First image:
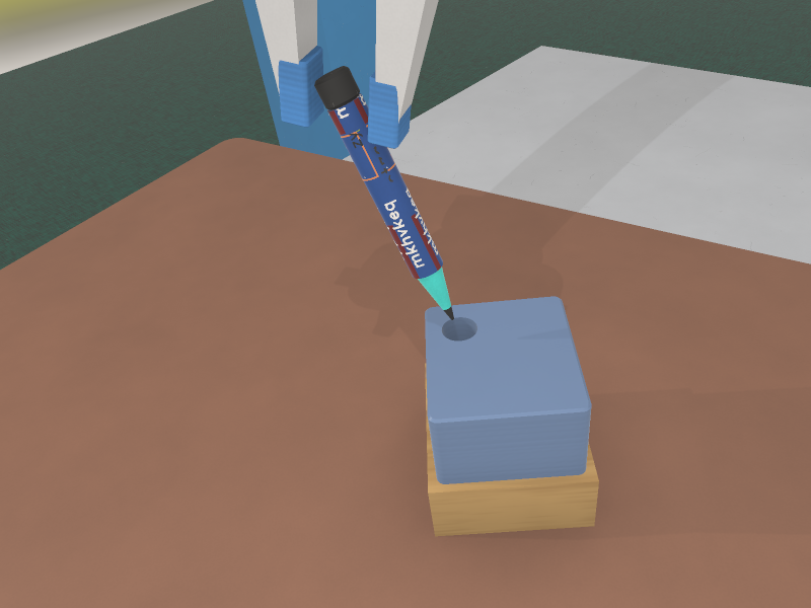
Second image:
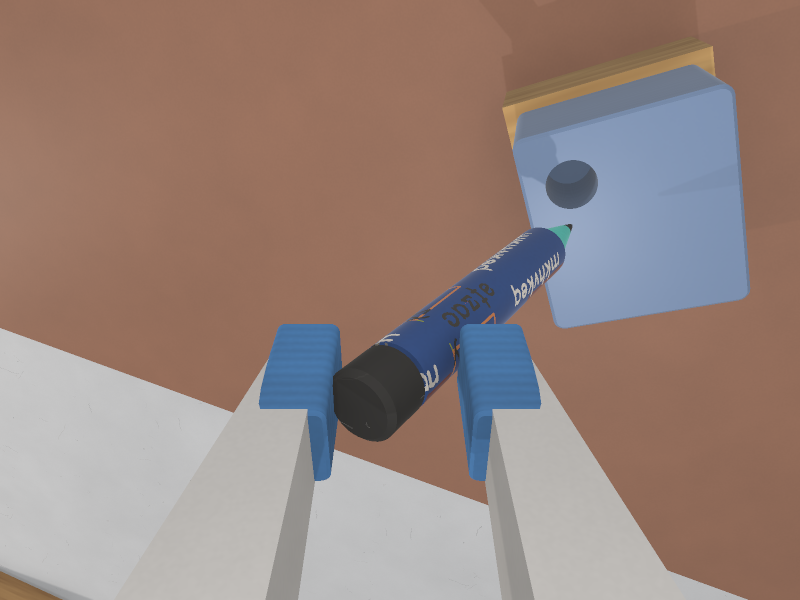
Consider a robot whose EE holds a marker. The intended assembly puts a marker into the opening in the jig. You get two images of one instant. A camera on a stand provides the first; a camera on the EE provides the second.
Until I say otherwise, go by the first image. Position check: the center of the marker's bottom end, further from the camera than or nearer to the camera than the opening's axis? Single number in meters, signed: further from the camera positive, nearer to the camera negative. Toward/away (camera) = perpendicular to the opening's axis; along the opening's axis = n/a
-0.0074

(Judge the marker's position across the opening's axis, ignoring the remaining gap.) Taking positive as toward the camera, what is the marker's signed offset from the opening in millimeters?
+7.4 mm

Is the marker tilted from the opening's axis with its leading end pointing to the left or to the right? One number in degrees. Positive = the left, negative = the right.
-18

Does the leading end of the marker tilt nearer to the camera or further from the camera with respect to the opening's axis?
Nearer

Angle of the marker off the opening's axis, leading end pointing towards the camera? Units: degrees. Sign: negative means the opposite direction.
10

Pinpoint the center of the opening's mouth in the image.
(459, 328)

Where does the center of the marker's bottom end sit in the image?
(452, 319)

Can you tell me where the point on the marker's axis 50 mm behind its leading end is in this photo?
(396, 205)

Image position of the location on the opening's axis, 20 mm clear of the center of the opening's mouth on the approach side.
(456, 289)

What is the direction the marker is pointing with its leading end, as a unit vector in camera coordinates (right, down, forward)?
[0.42, 0.79, 0.44]

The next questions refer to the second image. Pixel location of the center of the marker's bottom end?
(570, 226)

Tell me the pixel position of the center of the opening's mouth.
(571, 185)

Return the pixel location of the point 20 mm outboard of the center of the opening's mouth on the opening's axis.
(575, 209)

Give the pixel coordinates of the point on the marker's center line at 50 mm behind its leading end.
(495, 291)

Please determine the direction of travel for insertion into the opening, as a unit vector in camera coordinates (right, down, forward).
[0.20, -0.48, 0.85]

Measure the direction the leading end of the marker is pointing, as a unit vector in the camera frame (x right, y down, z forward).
[0.54, -0.37, 0.76]

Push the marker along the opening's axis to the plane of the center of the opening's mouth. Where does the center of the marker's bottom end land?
(568, 210)

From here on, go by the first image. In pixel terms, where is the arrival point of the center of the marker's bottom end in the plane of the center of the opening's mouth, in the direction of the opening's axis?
(455, 341)

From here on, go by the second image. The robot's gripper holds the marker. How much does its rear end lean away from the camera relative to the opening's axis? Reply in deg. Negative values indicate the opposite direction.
-9

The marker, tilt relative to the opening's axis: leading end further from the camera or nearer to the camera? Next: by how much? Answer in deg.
Further, 9 degrees
